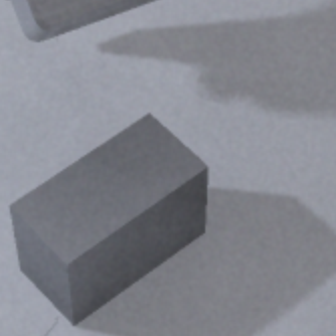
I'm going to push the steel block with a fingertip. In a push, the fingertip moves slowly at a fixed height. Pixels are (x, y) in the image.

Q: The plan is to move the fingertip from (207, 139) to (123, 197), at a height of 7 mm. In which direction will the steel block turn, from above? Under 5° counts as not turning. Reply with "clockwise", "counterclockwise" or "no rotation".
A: counterclockwise
